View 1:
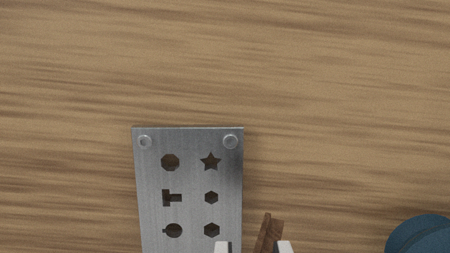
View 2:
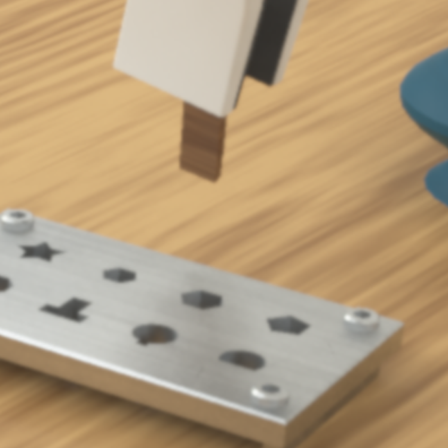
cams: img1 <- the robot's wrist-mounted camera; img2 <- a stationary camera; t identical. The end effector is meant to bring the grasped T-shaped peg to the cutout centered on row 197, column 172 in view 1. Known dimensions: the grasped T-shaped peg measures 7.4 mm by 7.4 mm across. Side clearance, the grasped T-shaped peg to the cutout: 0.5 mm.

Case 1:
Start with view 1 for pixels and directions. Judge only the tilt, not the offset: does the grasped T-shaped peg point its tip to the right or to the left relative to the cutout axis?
right
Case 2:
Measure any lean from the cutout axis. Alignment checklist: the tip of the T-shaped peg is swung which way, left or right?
right
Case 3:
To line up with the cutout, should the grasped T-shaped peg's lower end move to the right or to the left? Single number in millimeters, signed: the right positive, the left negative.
-41.9
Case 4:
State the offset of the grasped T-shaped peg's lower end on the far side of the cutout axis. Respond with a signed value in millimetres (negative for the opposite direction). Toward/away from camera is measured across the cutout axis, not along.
3.0
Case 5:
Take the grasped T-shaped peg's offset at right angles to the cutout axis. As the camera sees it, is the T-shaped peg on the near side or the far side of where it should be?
the far side
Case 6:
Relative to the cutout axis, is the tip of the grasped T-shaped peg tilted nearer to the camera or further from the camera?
nearer
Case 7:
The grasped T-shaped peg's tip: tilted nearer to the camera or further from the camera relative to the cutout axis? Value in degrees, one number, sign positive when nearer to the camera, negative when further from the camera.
9
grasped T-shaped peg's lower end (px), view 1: [274, 220]
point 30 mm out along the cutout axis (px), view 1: [158, 242]
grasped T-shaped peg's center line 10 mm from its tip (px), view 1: [269, 238]
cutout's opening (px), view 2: [71, 308]
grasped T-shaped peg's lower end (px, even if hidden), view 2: [206, 166]
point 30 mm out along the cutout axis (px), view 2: [81, 144]
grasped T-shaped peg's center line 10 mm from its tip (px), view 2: [209, 125]
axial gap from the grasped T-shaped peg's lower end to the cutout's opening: 13.3 mm
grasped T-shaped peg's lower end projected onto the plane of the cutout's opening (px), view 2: [200, 233]
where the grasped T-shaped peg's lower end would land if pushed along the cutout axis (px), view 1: [269, 202]
